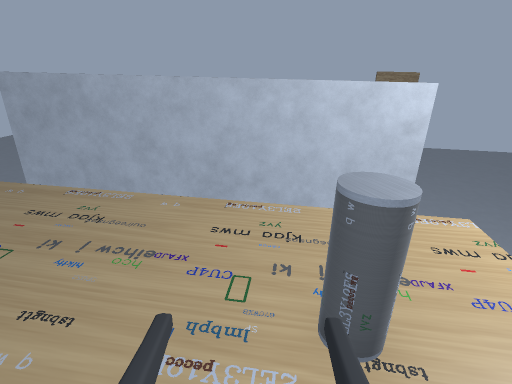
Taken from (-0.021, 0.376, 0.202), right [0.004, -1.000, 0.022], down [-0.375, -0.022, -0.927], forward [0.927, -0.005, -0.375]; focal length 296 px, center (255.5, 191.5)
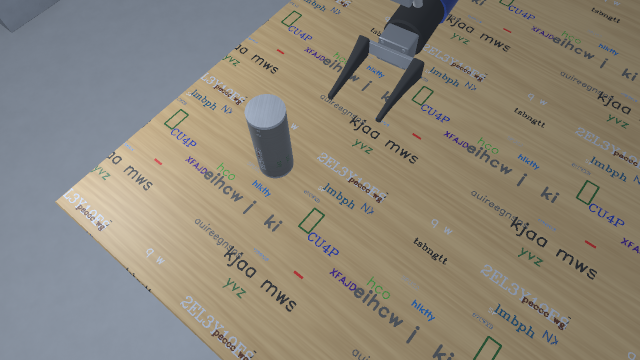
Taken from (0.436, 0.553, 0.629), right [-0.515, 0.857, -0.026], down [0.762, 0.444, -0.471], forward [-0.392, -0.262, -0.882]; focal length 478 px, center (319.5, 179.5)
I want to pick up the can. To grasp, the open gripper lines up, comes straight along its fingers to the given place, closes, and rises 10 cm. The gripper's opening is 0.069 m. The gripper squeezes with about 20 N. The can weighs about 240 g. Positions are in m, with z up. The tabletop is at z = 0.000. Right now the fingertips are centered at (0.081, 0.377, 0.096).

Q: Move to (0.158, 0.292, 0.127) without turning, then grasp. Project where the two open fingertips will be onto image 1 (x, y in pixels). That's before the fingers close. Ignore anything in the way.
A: (329, 195) and (434, 198)

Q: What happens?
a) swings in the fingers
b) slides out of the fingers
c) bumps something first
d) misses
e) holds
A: e
